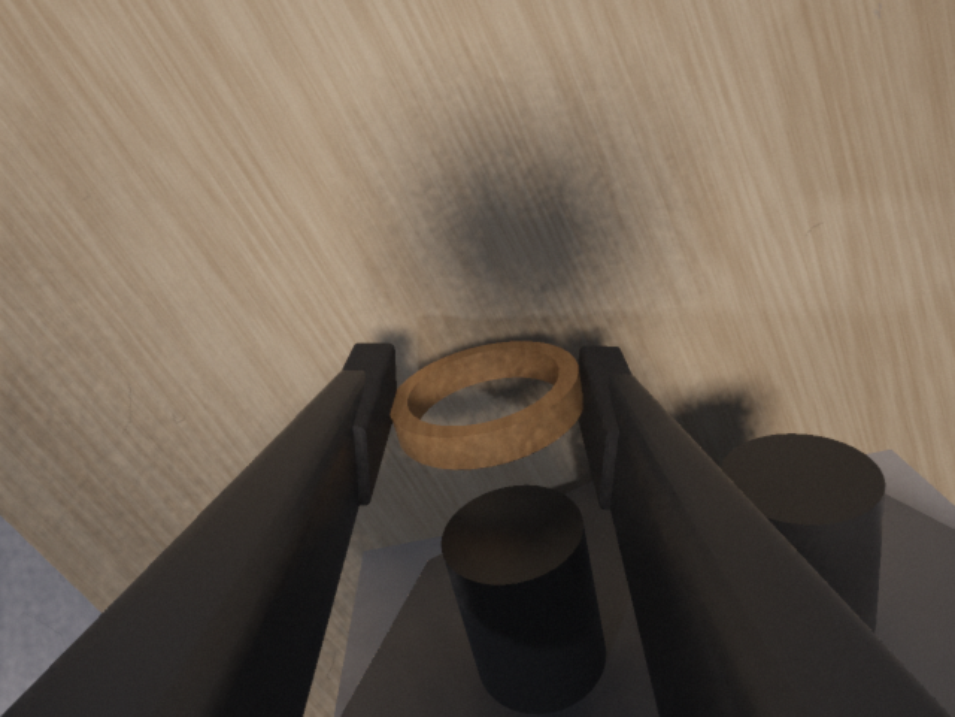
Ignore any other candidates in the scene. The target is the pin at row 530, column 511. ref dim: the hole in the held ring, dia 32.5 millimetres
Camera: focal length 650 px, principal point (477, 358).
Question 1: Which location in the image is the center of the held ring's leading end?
(490, 414)
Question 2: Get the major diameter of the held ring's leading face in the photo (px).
188 px
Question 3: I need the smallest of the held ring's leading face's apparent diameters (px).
92 px
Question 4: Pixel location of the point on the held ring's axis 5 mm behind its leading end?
(485, 393)
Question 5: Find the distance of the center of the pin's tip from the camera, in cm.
12.1 cm
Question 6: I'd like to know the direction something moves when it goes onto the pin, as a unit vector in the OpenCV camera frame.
[0.21, 0.88, 0.42]
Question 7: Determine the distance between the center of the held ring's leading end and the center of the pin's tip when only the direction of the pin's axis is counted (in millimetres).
8.0 mm
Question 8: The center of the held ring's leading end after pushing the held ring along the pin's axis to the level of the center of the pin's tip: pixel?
(497, 445)
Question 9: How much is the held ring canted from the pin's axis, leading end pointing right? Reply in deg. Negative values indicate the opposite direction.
1
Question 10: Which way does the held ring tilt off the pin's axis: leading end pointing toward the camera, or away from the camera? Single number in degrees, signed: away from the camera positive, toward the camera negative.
-1
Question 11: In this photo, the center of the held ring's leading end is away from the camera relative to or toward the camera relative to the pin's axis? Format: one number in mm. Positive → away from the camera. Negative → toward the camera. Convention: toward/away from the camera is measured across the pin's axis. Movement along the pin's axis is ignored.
28.3
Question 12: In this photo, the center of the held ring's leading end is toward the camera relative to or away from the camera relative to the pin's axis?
Away
